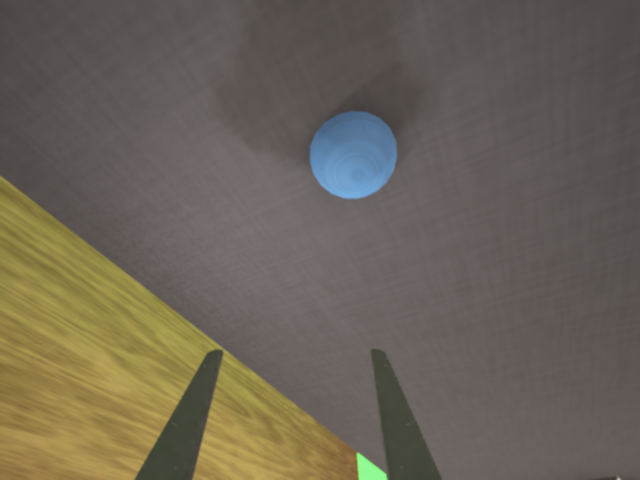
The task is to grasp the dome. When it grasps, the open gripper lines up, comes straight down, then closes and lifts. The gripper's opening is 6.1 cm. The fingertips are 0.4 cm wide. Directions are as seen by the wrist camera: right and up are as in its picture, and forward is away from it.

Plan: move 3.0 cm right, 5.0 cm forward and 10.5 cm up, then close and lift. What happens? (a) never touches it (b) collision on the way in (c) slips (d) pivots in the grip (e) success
c

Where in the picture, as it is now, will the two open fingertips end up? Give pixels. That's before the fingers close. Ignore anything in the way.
[302, 138] and [408, 138]

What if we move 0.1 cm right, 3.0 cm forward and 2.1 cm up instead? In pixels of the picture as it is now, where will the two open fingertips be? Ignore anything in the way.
[244, 290] and [363, 289]

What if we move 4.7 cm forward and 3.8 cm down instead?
[249, 388] and [356, 388]

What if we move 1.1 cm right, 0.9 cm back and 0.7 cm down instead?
[245, 377] and [402, 376]

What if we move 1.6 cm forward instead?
[233, 339] and [364, 339]
